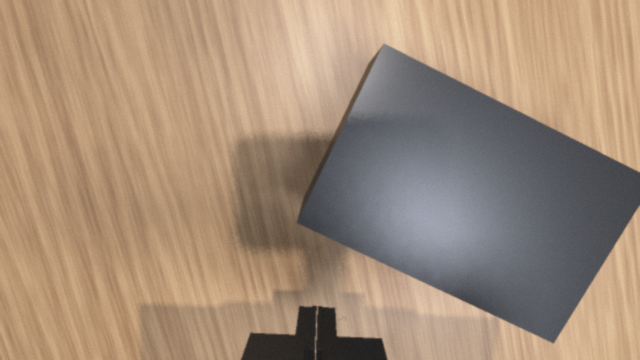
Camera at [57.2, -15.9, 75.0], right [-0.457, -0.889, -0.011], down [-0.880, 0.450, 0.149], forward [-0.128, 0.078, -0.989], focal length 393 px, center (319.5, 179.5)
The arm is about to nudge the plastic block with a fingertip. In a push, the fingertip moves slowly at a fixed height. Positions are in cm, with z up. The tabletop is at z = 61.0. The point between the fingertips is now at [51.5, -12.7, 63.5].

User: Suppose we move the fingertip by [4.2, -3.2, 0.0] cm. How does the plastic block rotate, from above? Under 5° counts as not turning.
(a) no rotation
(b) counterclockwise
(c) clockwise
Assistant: c

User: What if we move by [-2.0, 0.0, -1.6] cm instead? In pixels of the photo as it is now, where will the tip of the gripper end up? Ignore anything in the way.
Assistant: [342, 353]
